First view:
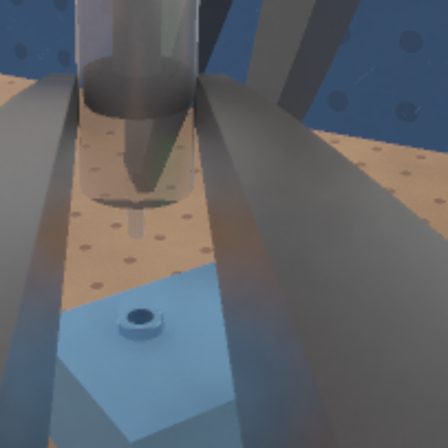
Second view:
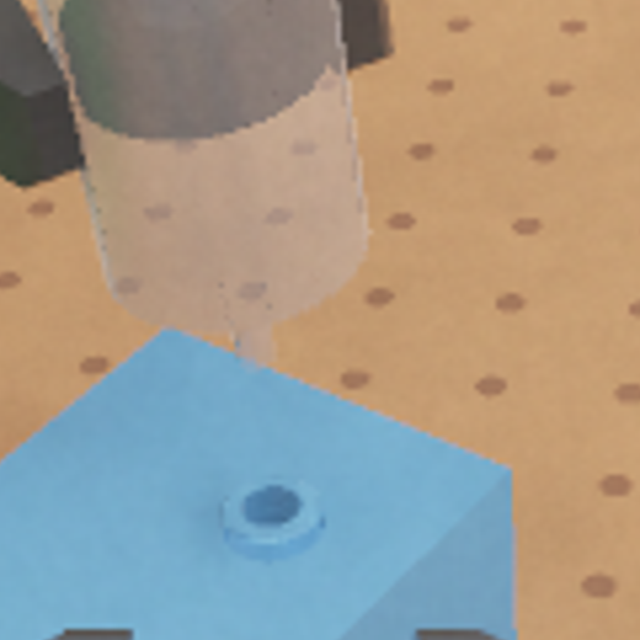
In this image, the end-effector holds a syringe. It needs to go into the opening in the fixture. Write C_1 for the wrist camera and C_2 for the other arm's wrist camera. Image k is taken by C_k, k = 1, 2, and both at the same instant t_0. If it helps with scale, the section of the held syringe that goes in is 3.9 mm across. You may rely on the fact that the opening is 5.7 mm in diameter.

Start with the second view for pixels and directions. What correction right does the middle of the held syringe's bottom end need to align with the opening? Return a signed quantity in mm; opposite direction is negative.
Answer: -0.5

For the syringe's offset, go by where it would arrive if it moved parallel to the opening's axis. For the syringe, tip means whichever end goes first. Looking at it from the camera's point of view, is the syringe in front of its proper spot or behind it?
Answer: front

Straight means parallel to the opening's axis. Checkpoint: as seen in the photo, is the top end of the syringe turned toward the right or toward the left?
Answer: left

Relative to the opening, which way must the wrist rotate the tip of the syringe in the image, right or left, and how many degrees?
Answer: Left, 3.0 degrees

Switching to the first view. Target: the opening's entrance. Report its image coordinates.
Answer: (140, 316)

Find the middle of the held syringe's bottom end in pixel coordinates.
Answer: (136, 235)

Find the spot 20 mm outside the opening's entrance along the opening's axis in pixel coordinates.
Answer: (136, 228)

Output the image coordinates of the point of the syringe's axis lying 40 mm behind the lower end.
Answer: (137, 41)

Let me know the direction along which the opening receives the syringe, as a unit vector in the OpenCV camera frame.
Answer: [0.05, 0.94, 0.33]

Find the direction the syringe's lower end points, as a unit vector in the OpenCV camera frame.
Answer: [0.00, 0.94, 0.35]

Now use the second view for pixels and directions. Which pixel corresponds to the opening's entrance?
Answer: (270, 506)

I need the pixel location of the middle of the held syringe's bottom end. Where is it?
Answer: (257, 359)

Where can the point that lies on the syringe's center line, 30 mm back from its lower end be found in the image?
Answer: (197, 50)

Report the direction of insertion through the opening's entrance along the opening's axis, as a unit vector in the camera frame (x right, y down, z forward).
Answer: [0.11, 0.69, 0.72]

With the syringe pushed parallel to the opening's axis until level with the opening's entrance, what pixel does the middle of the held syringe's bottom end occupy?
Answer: (276, 513)

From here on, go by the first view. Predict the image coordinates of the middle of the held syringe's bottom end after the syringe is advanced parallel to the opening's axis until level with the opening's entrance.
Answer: (139, 313)

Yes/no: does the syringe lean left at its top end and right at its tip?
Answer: no
